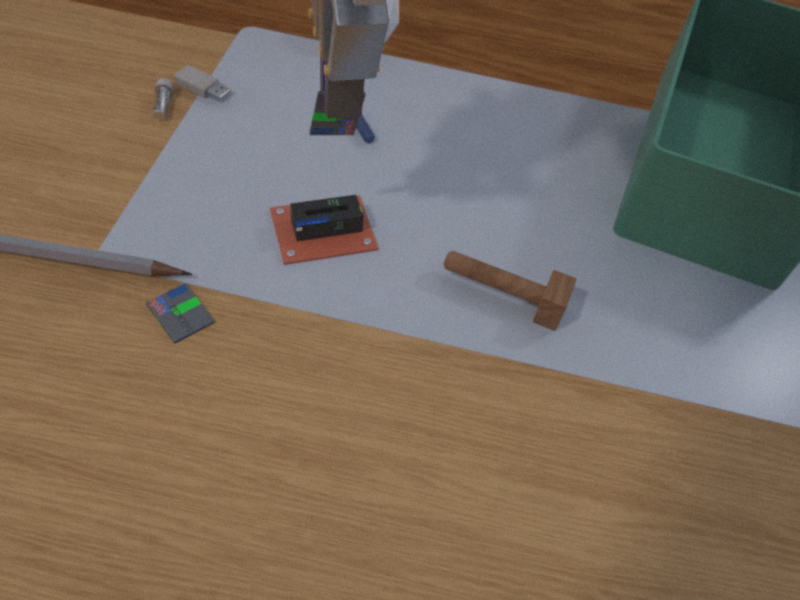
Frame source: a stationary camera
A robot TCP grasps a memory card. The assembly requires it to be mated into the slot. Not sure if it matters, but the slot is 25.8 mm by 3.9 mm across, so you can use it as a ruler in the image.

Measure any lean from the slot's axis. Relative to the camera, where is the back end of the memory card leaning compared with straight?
Toward the camera

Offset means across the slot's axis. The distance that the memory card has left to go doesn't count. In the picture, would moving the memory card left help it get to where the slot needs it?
Yes

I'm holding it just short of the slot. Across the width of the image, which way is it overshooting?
To the right.

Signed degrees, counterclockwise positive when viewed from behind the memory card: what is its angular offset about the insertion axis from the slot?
-3

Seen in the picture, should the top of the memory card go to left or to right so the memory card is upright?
left

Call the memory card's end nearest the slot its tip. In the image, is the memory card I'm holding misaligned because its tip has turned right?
No

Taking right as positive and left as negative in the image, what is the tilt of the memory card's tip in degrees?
-8°
